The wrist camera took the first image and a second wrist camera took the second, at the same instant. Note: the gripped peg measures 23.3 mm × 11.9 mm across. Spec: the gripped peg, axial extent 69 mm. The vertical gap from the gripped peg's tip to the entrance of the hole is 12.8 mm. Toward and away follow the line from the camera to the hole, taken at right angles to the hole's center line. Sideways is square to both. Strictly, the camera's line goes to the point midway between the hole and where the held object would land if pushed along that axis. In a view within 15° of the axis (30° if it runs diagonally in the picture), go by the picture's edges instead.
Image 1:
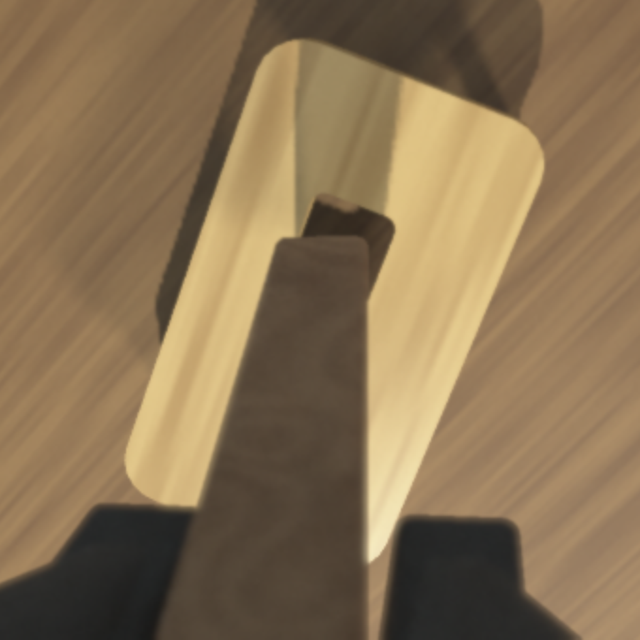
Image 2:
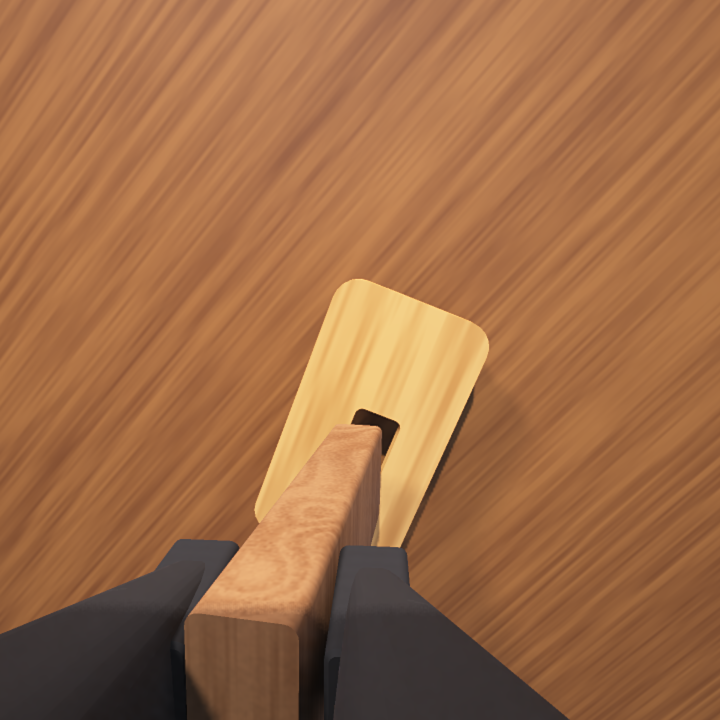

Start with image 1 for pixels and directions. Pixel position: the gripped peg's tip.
(322, 320)

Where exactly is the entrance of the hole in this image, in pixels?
(328, 280)

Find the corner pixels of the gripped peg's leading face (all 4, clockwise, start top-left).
(274, 237), (368, 236), (368, 399), (279, 401)

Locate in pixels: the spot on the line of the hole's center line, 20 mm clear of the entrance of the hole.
(302, 333)

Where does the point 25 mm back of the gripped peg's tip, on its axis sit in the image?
(310, 423)

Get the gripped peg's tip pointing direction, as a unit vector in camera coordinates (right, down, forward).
[-0.08, -0.26, 0.96]

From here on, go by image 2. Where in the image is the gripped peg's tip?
(356, 471)

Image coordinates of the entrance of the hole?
(363, 454)

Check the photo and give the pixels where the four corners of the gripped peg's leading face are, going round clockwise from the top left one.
(333, 423), (382, 426), (379, 518), (332, 513)

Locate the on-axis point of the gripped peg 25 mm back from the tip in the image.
(334, 518)

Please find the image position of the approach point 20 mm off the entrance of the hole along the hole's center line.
(360, 489)

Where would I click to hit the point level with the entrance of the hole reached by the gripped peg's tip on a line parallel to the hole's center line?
(359, 450)

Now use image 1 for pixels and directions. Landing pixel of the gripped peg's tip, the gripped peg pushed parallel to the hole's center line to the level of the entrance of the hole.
(337, 288)

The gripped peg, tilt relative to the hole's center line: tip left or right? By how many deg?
7.5° left

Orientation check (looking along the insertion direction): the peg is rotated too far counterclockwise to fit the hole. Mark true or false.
True

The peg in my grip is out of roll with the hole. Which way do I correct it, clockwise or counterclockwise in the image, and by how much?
Clockwise, by 20.3°.

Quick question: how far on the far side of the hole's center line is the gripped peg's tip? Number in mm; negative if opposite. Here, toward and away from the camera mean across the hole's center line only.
0
